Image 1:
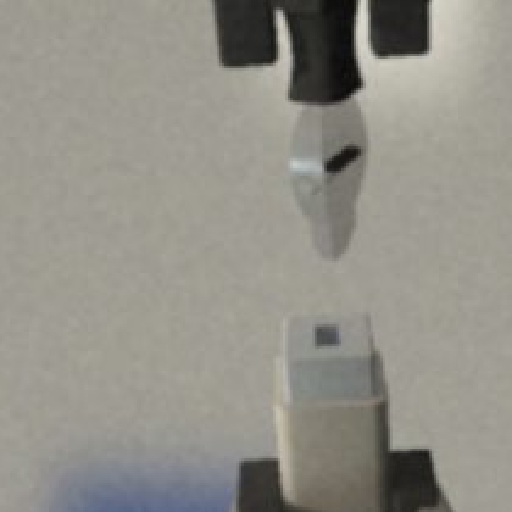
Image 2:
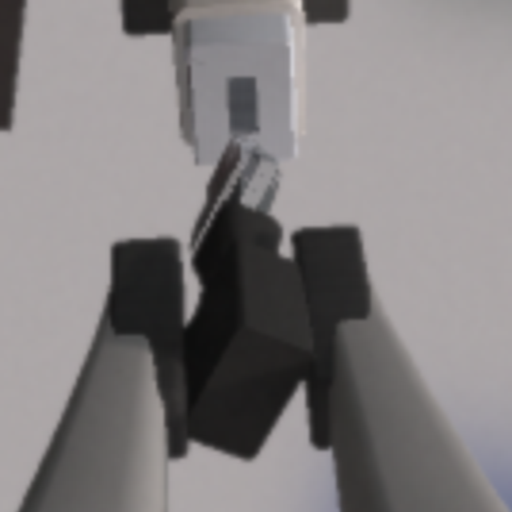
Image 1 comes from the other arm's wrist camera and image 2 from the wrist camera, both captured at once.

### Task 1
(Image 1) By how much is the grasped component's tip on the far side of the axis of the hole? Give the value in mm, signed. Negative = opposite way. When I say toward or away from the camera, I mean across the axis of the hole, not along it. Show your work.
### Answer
Image 1: tip at (335, 256), hole at (327, 335)
Image 2: tip at (230, 151), hole at (242, 106)
Let g be the gap along the axis, d the offset away from image 1's camera, and s the offset to the right in image 1
s ≈ 1.7 mm
In image 1 it looks 9.8 mm out along the axis: 0.93 g + 0.38 d = 9.8
In image 2 it looks 4.7 mm out along the axis: 0.54 g + 0.84 d - 0.02 s = 4.7
Solving: g = 11.2 mm, d = -1.5 mm
So: -1.5
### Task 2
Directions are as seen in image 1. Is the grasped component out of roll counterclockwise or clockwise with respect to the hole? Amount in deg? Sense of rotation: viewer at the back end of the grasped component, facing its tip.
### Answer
clockwise, 29 degrees
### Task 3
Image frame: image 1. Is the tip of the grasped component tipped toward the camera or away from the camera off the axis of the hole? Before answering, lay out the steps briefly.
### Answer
Tip at (335, 256)
20 mm back along its center line: (326, 95)
If it were straight, that would be at (325, 89)
The difference has a component of 4.1 px toward the camera
At about 1.53 px/mm, that's 4.1 / 1.53 = 2.7 mm
Its back end leans asin(2.7 / 20) = 8° that way, so its tip points away from the camera
So: away
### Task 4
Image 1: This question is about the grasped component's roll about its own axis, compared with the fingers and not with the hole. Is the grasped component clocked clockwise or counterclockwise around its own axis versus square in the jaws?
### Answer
clockwise
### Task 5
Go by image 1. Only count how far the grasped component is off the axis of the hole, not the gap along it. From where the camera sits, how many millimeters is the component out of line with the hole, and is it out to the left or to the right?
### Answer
1.7 mm, to the right
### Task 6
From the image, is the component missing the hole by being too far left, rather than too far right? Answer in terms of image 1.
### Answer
No
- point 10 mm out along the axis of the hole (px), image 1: (322, 262)
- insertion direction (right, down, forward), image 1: [0.06, 0.86, 0.51]
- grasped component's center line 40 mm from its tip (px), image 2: (244, 365)
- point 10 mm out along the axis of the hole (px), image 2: (247, 157)
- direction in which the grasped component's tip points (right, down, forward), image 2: [-0.03, -0.53, 0.85]
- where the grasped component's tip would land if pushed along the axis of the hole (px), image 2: (226, 93)
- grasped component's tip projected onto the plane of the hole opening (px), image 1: (340, 339)
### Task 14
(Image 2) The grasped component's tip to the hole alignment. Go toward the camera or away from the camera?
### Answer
away
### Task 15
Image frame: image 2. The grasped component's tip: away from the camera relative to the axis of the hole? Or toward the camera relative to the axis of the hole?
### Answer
toward
